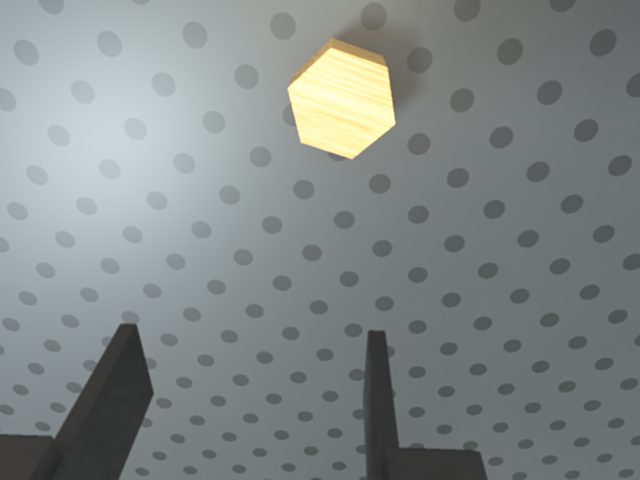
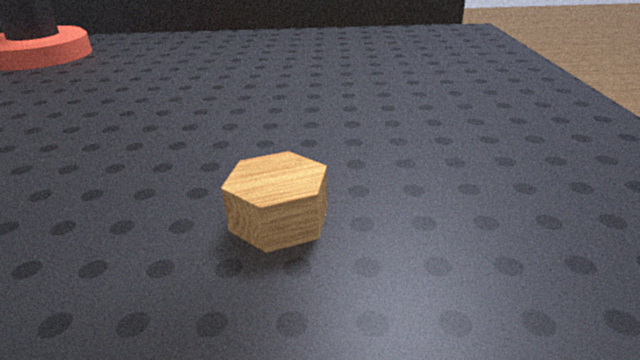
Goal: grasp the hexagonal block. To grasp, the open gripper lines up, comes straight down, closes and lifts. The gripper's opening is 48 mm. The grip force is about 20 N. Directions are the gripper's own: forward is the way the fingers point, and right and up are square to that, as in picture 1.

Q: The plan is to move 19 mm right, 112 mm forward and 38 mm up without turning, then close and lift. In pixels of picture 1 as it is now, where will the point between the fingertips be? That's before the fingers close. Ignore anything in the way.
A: (342, 70)

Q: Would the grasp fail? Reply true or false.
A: false
